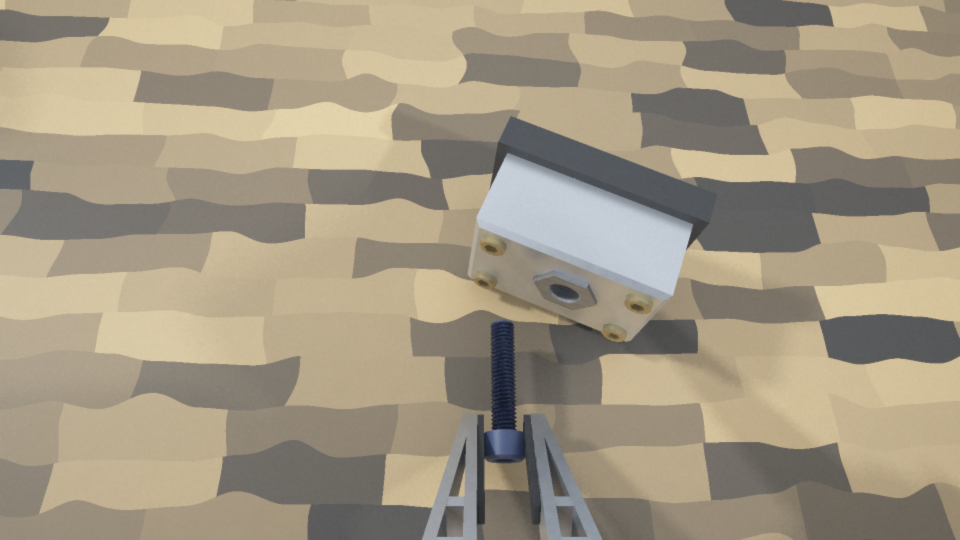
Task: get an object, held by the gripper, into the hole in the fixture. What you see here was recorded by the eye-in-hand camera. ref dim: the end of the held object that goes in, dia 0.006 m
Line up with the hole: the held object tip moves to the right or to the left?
Right

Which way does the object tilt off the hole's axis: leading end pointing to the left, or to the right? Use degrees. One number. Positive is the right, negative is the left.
-22

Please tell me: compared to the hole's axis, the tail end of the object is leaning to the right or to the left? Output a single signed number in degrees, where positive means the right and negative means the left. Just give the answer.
22

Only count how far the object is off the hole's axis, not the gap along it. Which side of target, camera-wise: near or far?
Far.

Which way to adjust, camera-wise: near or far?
Near.
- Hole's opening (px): (563, 293)
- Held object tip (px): (502, 324)
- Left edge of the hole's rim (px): (549, 288)
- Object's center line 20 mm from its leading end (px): (503, 404)
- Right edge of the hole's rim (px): (577, 299)
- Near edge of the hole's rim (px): (566, 287)
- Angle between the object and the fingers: 41 deg
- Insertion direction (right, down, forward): [0.38, -0.82, 0.43]
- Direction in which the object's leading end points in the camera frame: [0.00, -0.90, 0.44]
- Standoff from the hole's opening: 10.4 mm
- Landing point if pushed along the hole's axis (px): (517, 289)
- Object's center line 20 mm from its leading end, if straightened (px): (471, 397)
